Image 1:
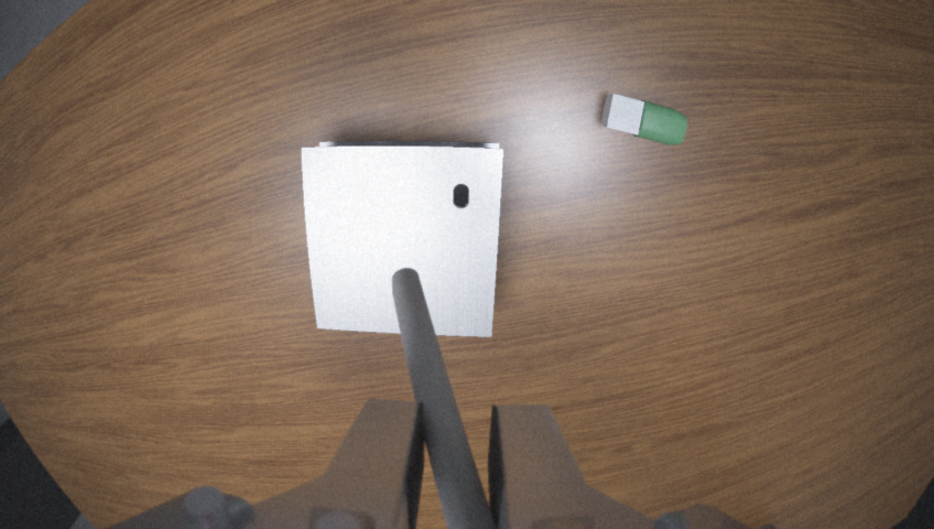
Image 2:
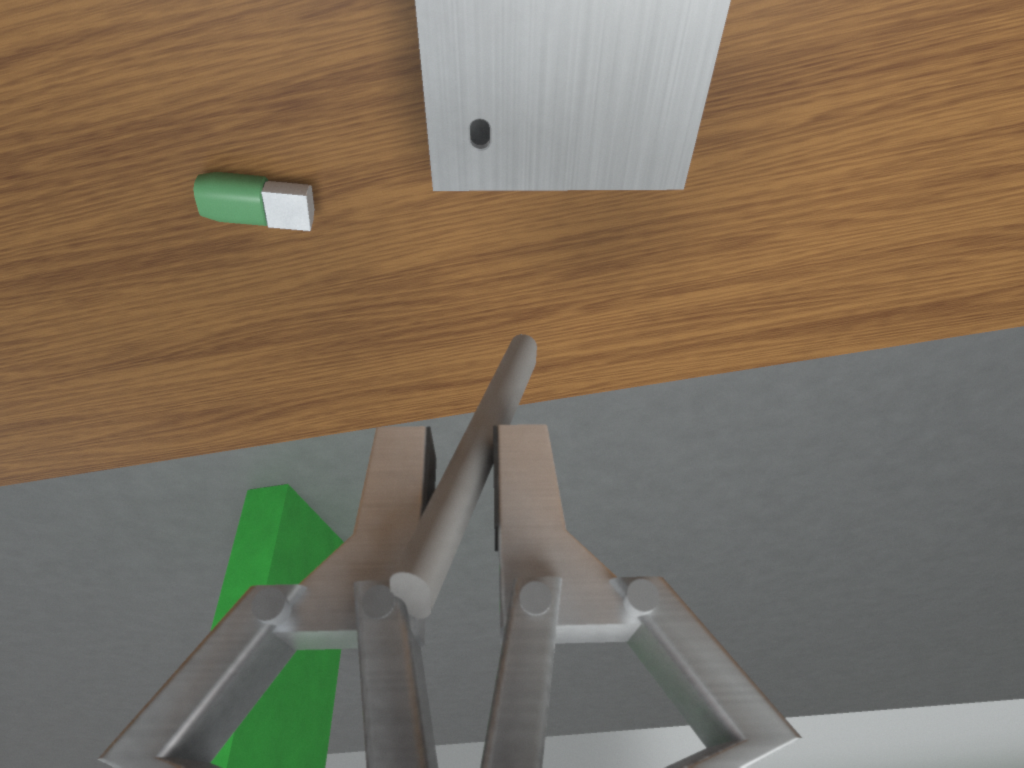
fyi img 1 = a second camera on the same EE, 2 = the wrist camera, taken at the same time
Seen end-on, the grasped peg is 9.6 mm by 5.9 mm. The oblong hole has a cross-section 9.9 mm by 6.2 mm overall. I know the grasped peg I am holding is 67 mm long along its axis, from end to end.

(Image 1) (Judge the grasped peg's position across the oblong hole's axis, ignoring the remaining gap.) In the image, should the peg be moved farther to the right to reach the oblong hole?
Yes
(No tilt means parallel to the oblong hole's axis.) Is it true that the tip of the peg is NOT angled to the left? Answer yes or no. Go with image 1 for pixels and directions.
no
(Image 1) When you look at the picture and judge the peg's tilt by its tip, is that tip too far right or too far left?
The tip is too far left.
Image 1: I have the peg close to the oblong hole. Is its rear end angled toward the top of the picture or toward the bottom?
Bottom
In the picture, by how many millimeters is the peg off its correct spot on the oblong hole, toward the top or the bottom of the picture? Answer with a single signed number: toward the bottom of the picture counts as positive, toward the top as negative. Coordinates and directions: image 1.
-1 mm
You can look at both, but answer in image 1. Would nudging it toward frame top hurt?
Yes
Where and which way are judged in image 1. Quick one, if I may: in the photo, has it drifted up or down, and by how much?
Up, 1 mm
